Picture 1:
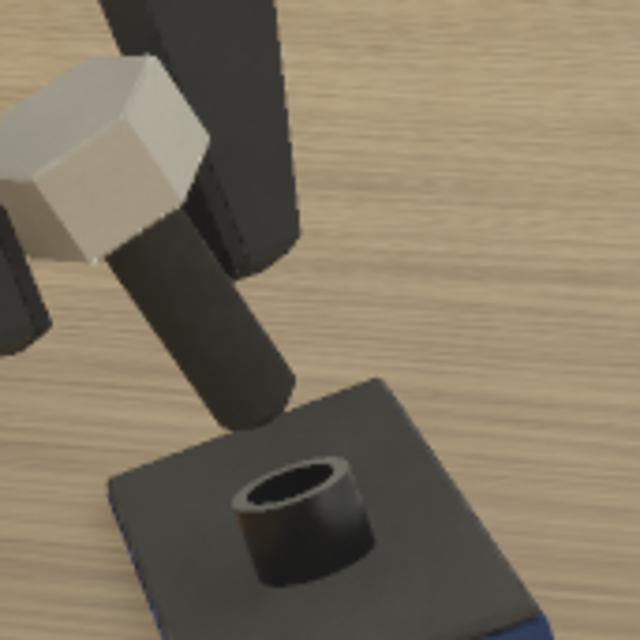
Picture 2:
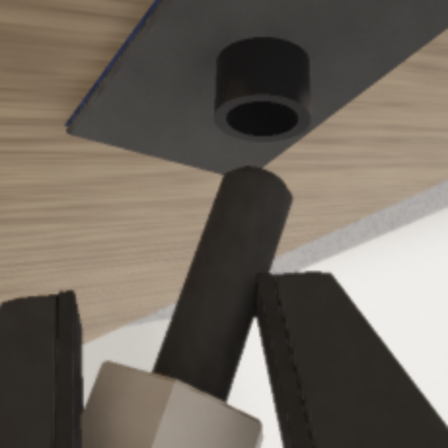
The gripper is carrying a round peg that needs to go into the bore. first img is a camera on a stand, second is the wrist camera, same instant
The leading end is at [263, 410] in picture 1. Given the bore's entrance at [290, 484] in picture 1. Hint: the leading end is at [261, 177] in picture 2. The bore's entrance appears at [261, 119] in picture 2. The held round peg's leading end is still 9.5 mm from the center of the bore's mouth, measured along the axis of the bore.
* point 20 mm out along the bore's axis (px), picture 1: [234, 327]
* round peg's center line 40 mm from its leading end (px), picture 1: [82, 146]
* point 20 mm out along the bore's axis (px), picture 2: [260, 248]
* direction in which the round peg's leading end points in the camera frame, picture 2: [0.38, -0.85, 0.38]
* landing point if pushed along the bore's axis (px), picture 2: [261, 119]
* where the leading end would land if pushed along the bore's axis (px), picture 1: [289, 484]
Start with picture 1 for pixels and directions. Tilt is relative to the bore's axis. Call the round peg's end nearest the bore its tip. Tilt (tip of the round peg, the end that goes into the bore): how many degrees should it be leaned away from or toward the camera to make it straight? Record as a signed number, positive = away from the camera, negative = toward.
-11°
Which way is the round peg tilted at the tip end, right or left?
Right
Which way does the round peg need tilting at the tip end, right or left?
Left
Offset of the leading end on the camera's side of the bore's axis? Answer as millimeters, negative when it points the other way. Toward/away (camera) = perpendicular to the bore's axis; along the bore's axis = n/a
0.0
